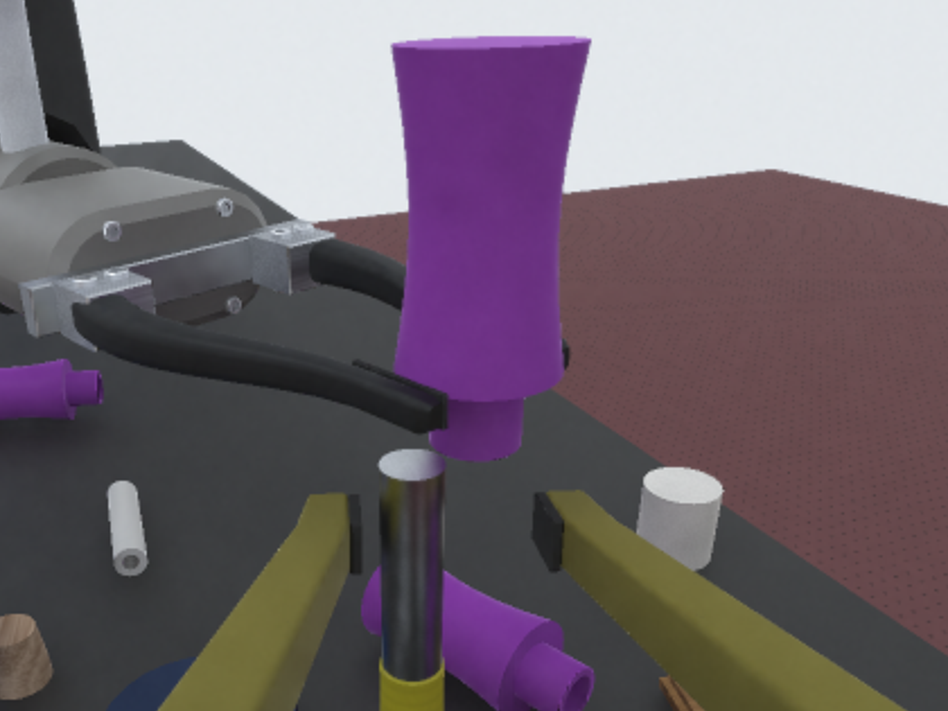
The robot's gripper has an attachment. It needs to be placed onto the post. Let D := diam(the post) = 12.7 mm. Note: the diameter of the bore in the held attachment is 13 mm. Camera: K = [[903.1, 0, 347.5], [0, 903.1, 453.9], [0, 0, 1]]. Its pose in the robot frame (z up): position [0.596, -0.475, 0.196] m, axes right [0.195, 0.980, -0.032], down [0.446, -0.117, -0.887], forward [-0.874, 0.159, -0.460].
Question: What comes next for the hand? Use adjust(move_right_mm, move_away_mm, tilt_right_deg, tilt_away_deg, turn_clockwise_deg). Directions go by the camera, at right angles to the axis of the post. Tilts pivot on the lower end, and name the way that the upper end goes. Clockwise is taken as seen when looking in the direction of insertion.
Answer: adjust(-11.9, -9.9, 0, 0, 0)

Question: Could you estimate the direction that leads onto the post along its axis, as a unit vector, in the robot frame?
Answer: [0.00, 0.00, -1.00]

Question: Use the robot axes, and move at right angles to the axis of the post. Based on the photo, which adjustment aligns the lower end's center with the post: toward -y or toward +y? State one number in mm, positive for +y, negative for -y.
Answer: -14

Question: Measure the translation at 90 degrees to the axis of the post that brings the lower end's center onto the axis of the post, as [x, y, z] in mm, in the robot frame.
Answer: [5.9, -14.3, 0.0]

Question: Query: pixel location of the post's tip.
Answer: (412, 464)

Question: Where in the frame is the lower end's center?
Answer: (475, 441)

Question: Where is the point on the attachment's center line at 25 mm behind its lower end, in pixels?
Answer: (479, 319)

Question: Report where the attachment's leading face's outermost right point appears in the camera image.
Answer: (521, 441)

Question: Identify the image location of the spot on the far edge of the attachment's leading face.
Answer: (474, 421)

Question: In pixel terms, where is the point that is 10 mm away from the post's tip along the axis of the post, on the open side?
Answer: (412, 415)

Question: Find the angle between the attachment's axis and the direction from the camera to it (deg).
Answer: 63°

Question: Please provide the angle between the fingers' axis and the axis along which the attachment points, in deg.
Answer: 89°

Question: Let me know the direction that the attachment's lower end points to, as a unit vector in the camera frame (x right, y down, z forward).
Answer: [0.03, 0.89, 0.46]

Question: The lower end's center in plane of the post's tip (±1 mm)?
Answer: yes

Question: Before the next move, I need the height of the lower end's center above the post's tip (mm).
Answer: 0 mm

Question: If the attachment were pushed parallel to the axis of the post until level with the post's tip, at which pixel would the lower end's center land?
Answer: (475, 441)

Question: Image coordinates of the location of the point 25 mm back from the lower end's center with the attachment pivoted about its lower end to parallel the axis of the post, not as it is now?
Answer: (479, 319)
